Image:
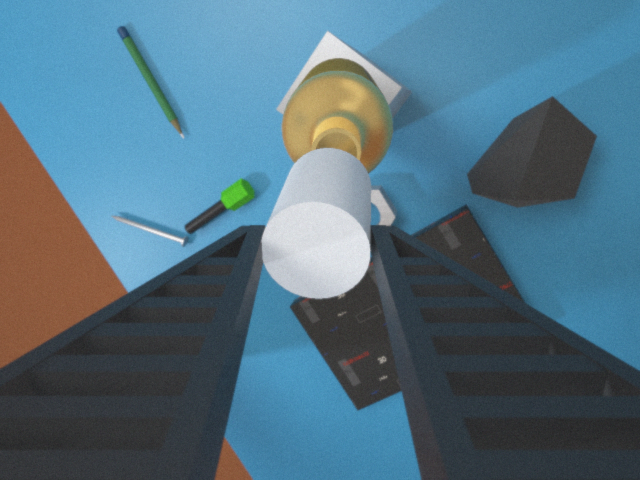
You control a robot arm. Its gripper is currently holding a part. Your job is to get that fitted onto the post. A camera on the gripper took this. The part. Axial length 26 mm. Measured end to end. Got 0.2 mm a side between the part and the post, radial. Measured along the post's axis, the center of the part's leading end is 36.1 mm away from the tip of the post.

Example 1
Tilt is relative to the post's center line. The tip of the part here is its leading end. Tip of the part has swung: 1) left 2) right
2

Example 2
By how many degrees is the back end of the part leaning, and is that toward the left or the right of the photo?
3.3°, toward the left.

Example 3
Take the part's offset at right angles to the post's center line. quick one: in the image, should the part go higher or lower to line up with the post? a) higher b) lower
b

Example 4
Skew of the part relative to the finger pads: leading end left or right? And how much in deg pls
Right, 5.7°

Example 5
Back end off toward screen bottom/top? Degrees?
Toward screen bottom, 5.0°

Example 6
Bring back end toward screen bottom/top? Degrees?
Toward screen top, 5.0°

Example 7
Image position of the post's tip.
(336,153)

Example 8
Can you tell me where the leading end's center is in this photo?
(328,188)

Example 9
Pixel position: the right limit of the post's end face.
(361,153)

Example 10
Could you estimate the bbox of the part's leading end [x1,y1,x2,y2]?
[287, 147, 371, 226]

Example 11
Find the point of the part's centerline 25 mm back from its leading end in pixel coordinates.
(315,250)

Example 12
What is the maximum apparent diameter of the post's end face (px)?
51 px

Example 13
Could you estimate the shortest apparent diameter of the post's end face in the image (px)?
50 px

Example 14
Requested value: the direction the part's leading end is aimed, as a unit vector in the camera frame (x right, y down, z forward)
[0.10, -0.45, 0.89]

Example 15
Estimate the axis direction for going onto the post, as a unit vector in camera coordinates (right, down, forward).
[0.04, -0.38, 0.93]

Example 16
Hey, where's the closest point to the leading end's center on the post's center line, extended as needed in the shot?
(334,195)

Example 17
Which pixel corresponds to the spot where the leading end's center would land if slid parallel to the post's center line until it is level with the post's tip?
(331,147)

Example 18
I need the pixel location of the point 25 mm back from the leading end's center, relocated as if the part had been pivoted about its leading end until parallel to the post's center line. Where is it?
(325,237)
